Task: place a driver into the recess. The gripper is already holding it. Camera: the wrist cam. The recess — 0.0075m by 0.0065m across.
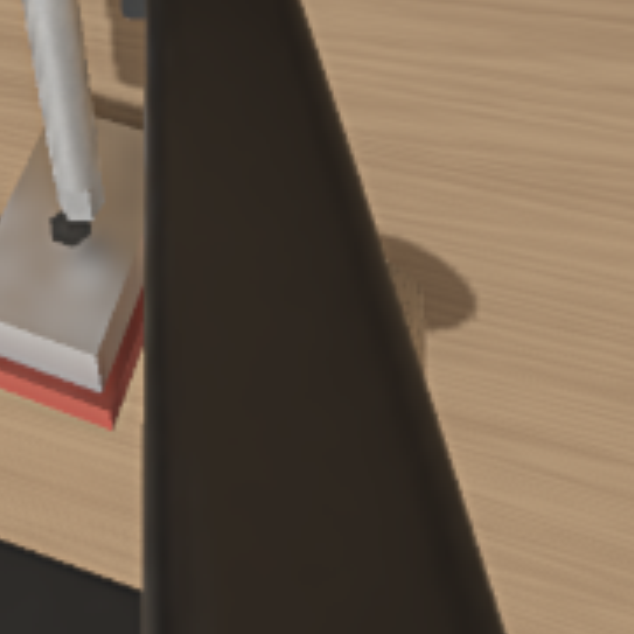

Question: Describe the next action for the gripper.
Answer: Turn the driver 20° clockwise, as seen from its back end. Move the driver 2.4 mm to the left. Then slide it straight in.
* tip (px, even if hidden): (82, 203)
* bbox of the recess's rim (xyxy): [49, 206, 91, 247]
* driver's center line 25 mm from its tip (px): (68, 117)
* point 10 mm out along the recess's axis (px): (65, 195)
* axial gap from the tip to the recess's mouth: 7.3 mm
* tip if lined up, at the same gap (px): (66, 204)
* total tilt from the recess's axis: 0°
